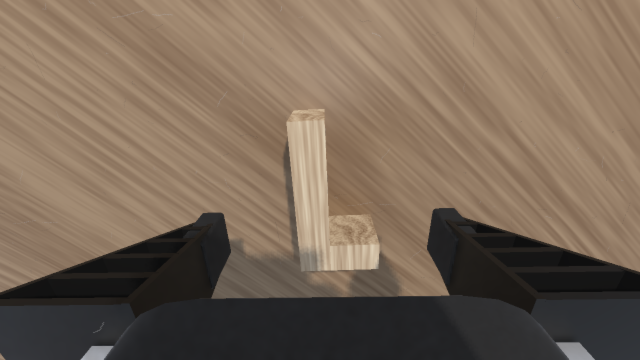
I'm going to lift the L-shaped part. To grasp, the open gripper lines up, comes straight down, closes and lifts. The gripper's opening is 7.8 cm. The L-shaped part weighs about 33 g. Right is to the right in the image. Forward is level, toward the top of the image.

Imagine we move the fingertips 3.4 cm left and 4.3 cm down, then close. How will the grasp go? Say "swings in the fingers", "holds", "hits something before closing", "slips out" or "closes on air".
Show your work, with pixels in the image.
Open fingertips: [191, 186] and [336, 183]
Their height above the table: 1.6 cm
Way in: clear.
The fingers overlap it by 1.4 cm from their tips.
Width at the pads: 2.1 cm
Once gripped, the pads press on it head-on.
Weight: about 33 g
Center of mass: [322, 204], 1.4 cm horizontally from the middle of where it's gripped
The pads can hold that.
Answer: holds

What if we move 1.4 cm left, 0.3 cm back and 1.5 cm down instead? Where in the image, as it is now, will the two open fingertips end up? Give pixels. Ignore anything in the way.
[208, 218] and [384, 215]

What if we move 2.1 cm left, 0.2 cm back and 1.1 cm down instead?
[188, 222] and [369, 219]

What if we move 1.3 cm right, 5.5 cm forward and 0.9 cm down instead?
[251, 81] and [484, 73]

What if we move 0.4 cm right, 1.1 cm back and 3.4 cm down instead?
[259, 213] and [409, 210]
